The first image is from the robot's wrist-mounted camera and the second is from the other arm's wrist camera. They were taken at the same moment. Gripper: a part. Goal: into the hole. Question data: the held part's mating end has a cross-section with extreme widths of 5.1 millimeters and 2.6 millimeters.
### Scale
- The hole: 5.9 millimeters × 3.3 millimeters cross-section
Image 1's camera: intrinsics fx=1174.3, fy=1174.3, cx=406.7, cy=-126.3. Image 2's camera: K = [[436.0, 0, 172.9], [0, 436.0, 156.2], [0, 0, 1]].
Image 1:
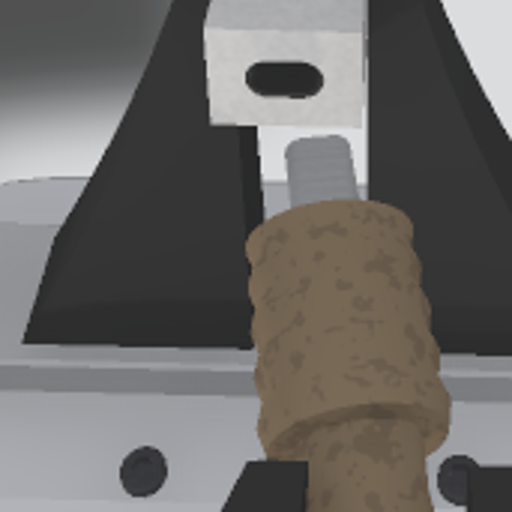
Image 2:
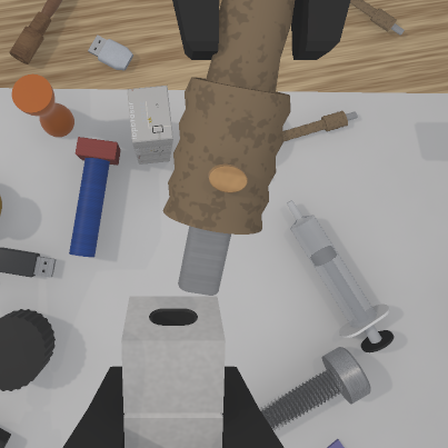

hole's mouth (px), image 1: (284, 79)
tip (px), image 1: (317, 148)
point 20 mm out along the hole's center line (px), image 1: (254, 276)
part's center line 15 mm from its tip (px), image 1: (339, 304)
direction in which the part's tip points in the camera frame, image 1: [-0.16, -0.50, 0.85]
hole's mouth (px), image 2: (173, 316)
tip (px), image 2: (198, 288)
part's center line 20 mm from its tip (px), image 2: (231, 131)
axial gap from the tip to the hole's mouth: 5.4 mm
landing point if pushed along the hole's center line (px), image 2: (197, 327)
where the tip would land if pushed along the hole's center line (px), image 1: (322, 101)
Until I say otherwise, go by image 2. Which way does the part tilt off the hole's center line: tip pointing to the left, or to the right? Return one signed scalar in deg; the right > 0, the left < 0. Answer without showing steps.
-10.0
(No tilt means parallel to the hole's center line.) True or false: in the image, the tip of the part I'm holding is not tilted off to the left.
False
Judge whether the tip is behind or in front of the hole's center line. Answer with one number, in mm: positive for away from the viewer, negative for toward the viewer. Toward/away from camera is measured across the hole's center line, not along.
-2.1
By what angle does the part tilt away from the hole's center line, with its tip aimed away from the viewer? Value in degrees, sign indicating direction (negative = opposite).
0.0
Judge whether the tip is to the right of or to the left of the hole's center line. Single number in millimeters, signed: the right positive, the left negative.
3.1
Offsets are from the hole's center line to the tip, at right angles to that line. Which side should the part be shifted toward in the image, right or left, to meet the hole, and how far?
Left, 3.1 mm
